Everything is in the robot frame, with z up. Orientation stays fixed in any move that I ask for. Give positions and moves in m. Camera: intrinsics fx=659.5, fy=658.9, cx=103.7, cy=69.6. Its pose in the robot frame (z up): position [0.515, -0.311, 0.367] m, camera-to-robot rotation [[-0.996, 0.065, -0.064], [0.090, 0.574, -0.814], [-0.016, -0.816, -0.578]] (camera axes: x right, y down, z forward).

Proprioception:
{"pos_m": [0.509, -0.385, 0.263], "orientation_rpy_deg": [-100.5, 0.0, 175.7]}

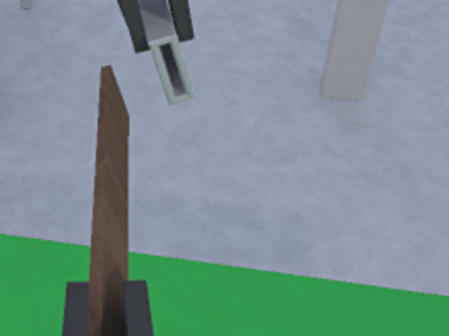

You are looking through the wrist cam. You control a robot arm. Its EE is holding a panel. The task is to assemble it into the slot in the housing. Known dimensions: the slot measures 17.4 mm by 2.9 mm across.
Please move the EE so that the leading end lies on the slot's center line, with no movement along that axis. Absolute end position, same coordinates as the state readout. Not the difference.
[0.494, -0.385, 0.266]

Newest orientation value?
[-100.5, 0.0, 175.7]
